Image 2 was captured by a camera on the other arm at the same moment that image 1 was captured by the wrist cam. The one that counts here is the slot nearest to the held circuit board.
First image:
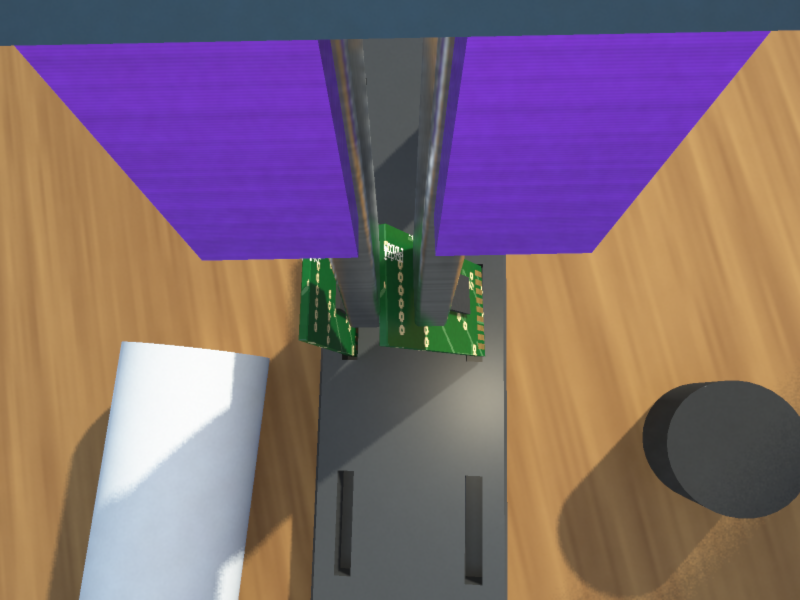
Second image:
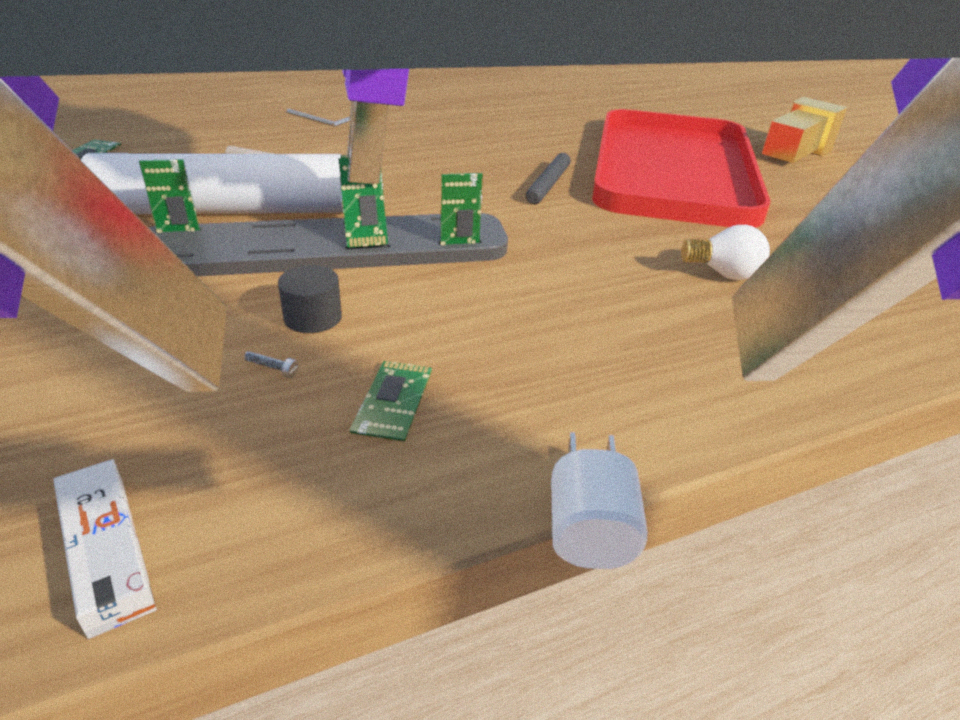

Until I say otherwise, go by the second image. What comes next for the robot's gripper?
Swing the held circuit board's rear end 2 degrees right and 21 degrees towards the camera, pivoting on its bottom. Twist it 3 degrees clockwise, as seen from its rear end. Move the held circuit board 1.3 mm away from the camera. Then push it straight in.
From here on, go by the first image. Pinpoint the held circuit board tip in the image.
(480, 311)
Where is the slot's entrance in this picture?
(474, 312)
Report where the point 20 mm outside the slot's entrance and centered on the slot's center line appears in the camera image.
(472, 297)
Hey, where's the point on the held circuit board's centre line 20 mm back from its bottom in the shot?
(441, 300)
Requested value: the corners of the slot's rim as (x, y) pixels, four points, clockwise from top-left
(466, 264), (482, 263), (482, 361), (465, 361)
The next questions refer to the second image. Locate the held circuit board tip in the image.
(367, 245)
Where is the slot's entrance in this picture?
(367, 246)
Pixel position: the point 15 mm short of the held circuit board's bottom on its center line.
(364, 214)
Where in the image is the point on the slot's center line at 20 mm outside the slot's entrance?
(365, 209)
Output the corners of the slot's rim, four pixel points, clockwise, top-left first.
(345, 246), (389, 243), (390, 247), (345, 249)
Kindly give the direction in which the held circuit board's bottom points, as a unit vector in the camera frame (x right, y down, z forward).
[0.05, 0.96, 0.28]
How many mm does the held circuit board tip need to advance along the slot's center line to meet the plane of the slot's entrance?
1.3 mm
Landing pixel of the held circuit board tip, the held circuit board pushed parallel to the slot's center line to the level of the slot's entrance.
(368, 247)
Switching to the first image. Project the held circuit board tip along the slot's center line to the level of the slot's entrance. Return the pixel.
(480, 312)
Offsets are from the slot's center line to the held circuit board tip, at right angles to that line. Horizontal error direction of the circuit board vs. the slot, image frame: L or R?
R
